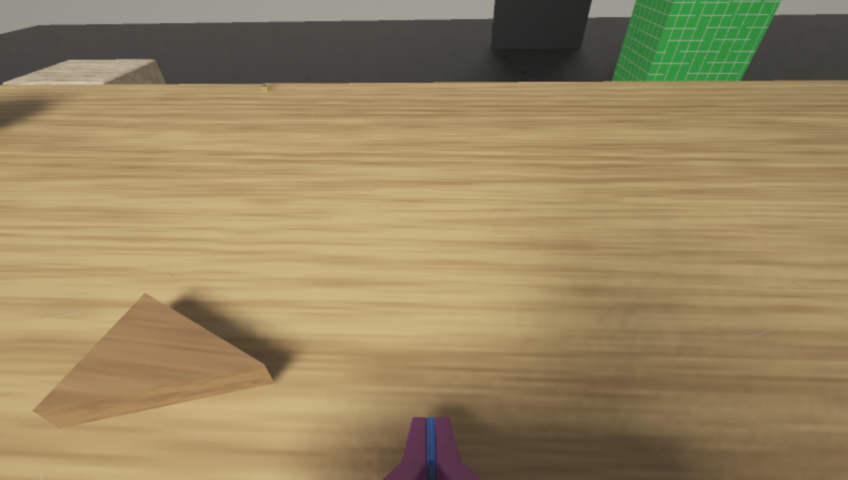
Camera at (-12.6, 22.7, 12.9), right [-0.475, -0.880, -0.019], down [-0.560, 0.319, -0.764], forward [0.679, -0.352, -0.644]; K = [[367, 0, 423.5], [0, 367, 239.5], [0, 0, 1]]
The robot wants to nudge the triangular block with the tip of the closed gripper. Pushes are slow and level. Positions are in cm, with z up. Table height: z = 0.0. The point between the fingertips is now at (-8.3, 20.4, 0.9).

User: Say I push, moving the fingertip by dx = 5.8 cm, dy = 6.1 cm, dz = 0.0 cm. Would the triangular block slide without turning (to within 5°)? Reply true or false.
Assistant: false
